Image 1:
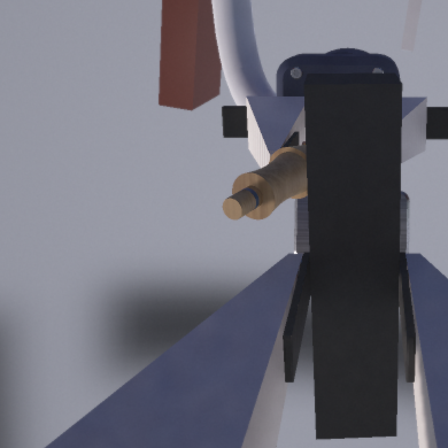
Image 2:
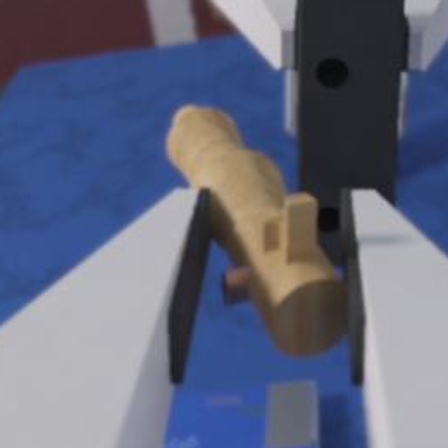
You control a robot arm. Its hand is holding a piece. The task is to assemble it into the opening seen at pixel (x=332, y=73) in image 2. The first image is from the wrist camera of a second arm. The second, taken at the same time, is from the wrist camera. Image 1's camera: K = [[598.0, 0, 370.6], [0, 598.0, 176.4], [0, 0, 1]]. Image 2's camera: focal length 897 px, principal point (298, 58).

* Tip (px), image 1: (232, 209)
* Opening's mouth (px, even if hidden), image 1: (340, 246)
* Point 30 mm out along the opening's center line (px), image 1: (339, 203)
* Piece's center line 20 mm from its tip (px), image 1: (275, 183)
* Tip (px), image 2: (189, 120)
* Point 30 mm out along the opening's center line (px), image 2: (323, 143)
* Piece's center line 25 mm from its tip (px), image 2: (228, 183)
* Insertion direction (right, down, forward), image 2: [0.08, -0.34, 0.94]
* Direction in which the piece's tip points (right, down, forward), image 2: [-0.35, -0.34, 0.87]
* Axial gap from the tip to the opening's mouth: 4.4 mm
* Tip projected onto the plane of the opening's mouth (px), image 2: (194, 110)
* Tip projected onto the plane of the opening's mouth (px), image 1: (229, 215)
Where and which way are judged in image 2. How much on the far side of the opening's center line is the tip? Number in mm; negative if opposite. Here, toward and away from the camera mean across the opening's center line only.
+15.7
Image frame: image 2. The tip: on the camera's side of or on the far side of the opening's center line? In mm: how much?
15.7 mm to the far side
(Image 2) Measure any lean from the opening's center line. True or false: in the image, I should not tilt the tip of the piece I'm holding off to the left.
True
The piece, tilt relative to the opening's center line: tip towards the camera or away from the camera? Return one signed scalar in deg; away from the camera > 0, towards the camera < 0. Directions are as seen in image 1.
+7
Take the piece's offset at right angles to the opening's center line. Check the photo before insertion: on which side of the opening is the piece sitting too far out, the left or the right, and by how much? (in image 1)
The left, 27.1 mm
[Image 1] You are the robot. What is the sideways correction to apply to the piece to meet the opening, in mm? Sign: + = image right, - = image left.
+27.1 mm
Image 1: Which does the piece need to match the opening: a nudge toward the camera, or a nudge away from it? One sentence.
It needs a nudge away from the camera.
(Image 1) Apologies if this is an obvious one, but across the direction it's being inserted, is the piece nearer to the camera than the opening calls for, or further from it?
nearer
